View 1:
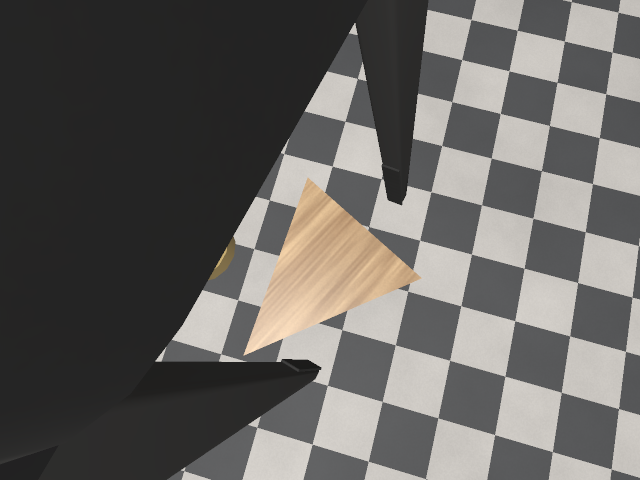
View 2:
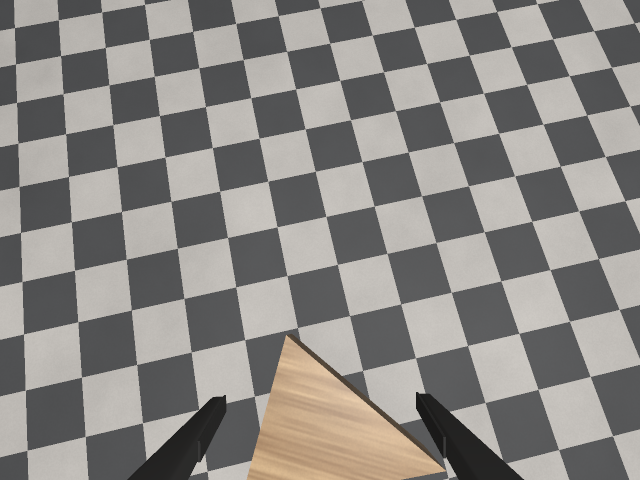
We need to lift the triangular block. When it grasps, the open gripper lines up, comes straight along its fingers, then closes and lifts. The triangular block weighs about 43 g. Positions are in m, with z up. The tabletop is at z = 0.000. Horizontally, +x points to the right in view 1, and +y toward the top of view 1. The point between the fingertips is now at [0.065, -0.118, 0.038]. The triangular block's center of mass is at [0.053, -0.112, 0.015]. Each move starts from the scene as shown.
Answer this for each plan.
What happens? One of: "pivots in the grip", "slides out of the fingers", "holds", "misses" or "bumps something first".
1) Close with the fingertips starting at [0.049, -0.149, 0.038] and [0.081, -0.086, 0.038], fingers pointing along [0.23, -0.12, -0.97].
misses
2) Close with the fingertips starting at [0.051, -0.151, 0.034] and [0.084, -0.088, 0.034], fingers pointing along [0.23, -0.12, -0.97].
misses
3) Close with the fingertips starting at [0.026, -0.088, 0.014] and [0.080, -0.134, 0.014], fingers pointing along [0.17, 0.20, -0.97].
holds
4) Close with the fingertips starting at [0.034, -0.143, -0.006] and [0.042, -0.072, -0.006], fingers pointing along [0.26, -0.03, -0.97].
bumps something first
